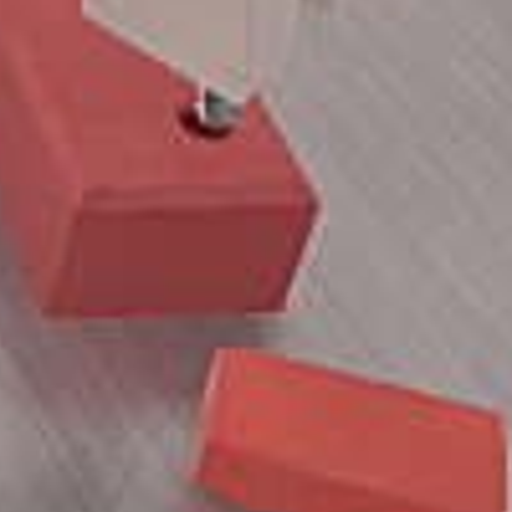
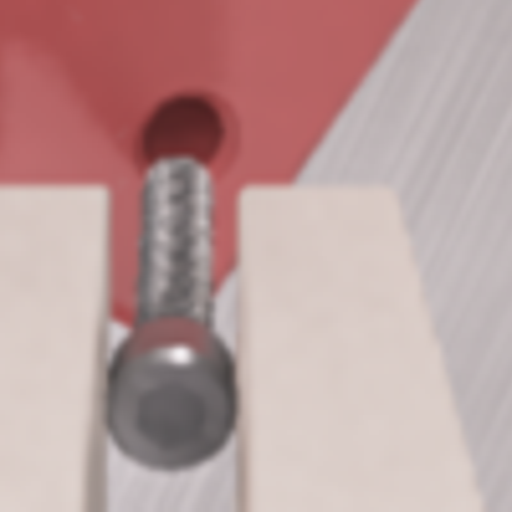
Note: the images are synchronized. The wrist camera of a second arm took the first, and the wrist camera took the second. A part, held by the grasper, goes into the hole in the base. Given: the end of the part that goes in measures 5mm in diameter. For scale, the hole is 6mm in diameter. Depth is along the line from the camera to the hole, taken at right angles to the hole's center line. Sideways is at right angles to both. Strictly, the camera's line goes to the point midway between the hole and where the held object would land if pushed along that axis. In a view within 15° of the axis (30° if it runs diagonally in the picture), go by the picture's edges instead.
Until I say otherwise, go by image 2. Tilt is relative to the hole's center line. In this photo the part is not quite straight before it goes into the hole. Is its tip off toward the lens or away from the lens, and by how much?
Away from the lens, 8°

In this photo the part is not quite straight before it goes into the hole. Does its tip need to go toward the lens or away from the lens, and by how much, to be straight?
Toward the lens, 8°

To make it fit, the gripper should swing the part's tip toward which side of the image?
Left

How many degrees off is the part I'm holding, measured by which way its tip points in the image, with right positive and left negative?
15°

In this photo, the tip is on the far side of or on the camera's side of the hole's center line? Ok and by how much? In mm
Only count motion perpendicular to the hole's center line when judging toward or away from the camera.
1 mm to the far side

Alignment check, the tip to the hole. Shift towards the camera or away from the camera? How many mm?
1 mm towards

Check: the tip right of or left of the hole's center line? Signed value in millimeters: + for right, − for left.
-2
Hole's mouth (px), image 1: (207, 119)
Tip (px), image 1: (218, 112)
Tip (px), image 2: (177, 189)
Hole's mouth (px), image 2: (187, 143)
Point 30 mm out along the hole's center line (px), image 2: (330, 373)
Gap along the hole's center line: 3 mm
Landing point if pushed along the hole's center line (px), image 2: (165, 169)
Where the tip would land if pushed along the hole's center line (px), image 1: (211, 131)

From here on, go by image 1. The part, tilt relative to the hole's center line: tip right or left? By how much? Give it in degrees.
Hard to tell from this view: somewhere between 21° left and 11° right. I'd look again from closer, or from another side.
